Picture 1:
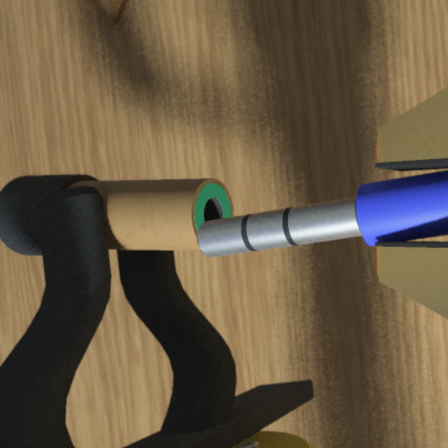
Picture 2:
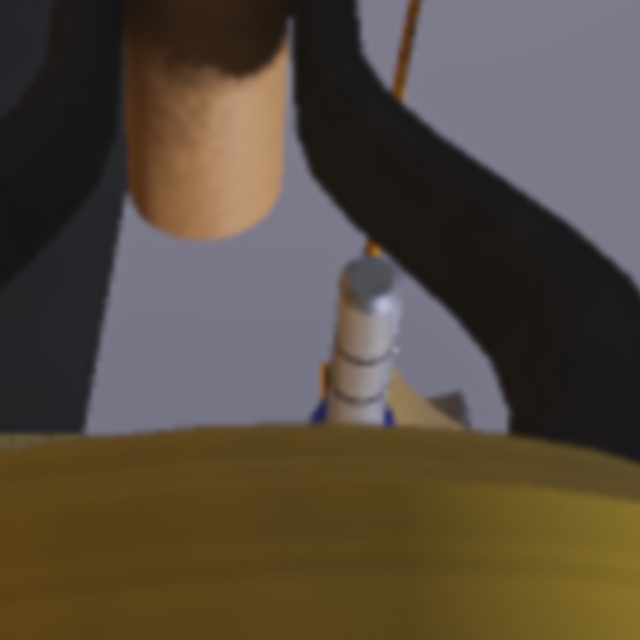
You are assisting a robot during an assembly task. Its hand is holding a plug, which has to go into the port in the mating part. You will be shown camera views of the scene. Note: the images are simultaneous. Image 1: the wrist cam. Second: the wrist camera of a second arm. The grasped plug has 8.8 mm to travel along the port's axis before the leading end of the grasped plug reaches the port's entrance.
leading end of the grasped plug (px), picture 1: (204, 239)
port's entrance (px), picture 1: (213, 214)
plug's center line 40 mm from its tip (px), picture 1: (427, 205)
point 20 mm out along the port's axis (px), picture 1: (304, 213)
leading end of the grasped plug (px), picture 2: (371, 278)
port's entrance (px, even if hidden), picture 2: (205, 178)
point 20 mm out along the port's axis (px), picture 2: (204, 320)
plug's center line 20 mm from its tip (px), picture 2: (358, 387)
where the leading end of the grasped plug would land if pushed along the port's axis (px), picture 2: (377, 213)
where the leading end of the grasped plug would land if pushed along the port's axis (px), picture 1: (160, 239)
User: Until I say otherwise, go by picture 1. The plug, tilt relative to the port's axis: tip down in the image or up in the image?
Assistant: down
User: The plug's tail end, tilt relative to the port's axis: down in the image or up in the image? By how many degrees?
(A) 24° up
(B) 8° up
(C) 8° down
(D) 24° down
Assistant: B
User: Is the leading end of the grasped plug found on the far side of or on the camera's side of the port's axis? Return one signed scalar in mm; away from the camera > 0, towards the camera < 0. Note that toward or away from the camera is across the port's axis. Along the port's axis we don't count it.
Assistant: -16.3
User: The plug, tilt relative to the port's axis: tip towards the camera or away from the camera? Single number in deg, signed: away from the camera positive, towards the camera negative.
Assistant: 0
